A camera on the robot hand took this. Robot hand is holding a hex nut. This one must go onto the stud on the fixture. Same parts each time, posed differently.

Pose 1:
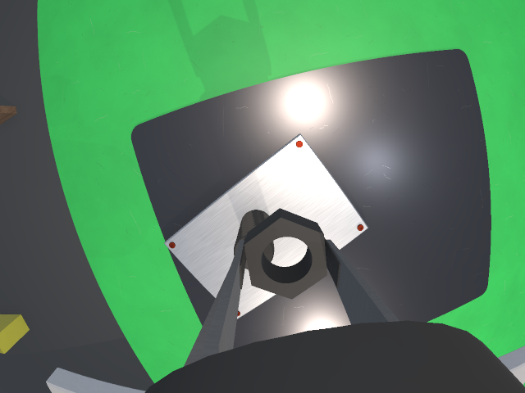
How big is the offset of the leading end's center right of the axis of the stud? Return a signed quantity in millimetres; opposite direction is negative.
17.7
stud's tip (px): [253, 253]

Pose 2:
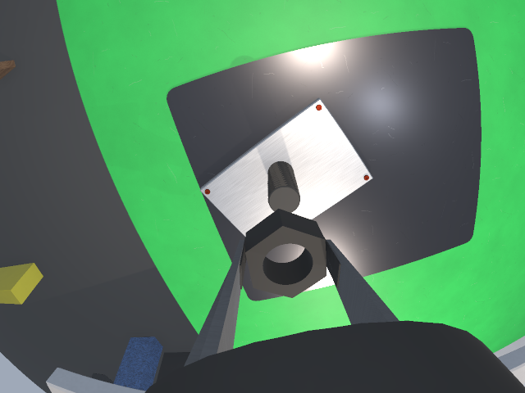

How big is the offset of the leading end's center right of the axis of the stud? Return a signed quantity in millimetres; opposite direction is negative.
-3.7
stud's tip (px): [284, 200]

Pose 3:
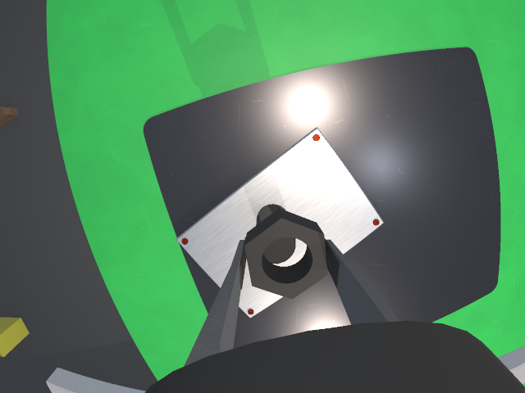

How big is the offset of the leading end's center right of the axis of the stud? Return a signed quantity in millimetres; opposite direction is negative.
5.0
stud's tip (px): [275, 245]

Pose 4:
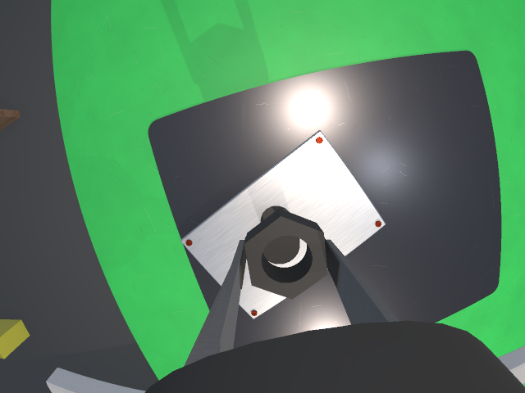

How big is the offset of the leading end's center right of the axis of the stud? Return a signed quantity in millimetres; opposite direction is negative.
2.6
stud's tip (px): [279, 245]

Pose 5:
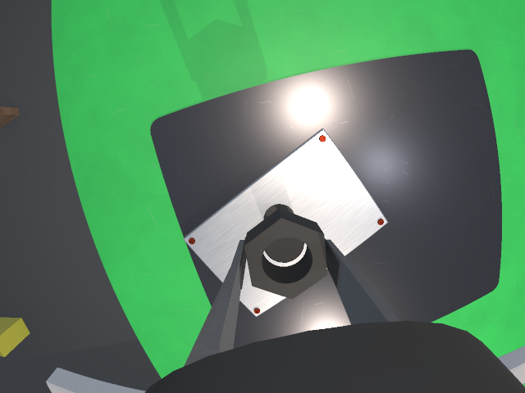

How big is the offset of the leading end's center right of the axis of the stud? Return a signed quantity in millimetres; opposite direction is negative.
0.0
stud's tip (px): [284, 244]

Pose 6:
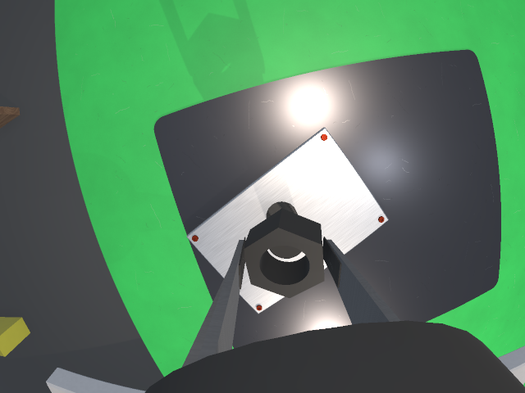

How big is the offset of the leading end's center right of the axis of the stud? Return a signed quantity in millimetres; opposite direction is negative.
-0.1
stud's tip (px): [286, 240]

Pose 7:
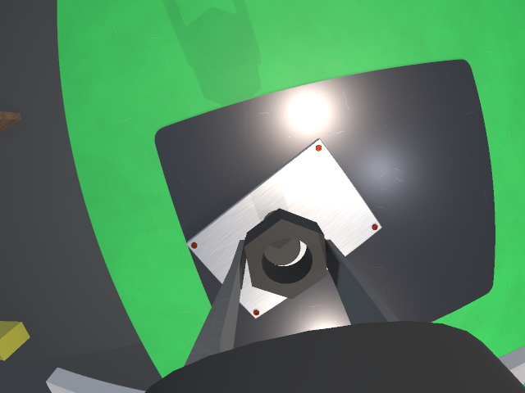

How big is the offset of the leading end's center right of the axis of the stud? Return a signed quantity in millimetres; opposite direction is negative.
1.8
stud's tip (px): [281, 248]

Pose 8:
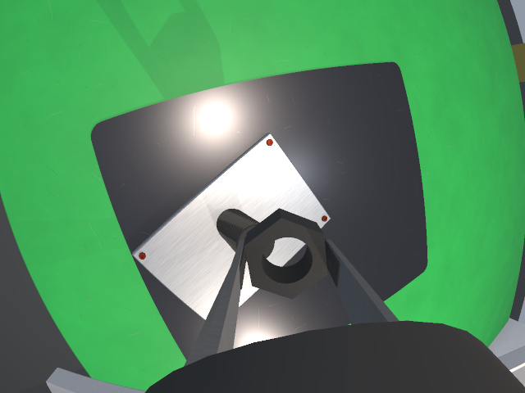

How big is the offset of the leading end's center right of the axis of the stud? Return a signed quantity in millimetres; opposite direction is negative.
13.3
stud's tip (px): [256, 244]
